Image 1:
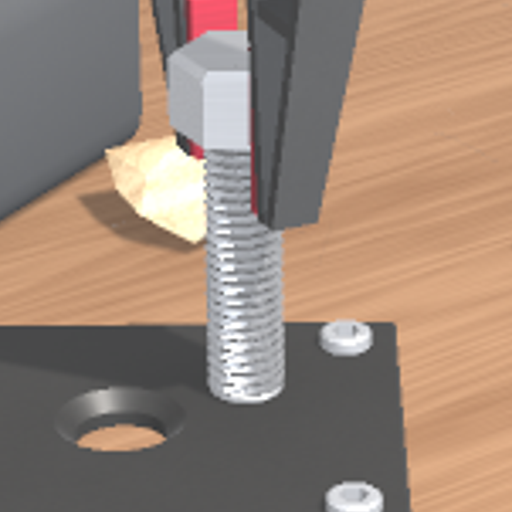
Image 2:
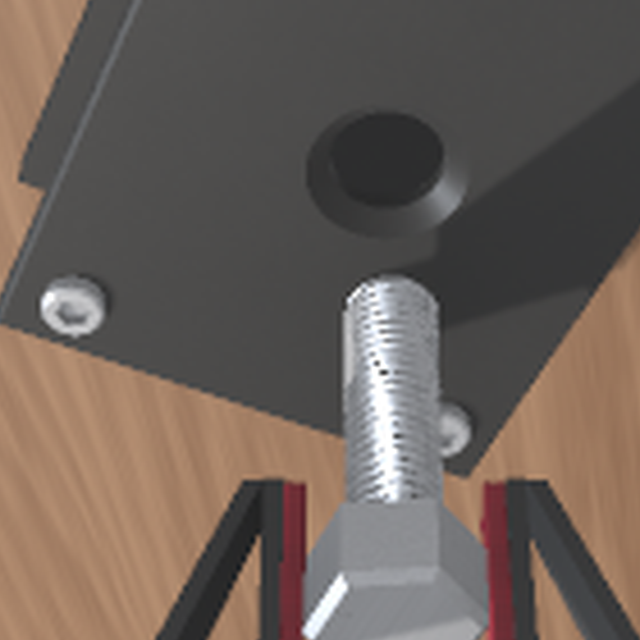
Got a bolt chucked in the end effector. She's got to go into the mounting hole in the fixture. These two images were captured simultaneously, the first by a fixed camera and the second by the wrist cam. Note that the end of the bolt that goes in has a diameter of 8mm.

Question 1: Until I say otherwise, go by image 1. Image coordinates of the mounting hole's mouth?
(120, 418)

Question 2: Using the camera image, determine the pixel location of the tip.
(246, 386)

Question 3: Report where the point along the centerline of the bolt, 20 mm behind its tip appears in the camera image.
(243, 210)

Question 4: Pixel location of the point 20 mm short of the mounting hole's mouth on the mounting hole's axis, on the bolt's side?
(113, 239)

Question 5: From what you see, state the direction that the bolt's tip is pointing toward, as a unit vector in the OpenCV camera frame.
[0.00, 0.90, 0.43]

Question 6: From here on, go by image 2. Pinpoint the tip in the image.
(391, 309)

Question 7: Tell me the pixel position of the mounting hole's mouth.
(387, 173)

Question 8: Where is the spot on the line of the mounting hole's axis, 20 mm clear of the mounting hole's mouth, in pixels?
(390, 334)

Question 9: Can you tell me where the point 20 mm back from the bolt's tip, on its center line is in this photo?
(394, 472)

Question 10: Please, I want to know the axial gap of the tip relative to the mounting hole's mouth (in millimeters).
0

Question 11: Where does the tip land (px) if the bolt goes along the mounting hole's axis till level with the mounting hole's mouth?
(391, 308)

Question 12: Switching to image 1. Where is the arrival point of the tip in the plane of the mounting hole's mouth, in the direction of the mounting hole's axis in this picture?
(246, 388)

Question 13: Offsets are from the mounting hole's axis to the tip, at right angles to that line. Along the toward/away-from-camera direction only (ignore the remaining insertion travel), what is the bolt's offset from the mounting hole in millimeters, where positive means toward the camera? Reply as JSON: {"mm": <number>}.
{"mm": -6}

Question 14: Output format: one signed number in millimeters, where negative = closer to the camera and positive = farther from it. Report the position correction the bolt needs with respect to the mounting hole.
-6
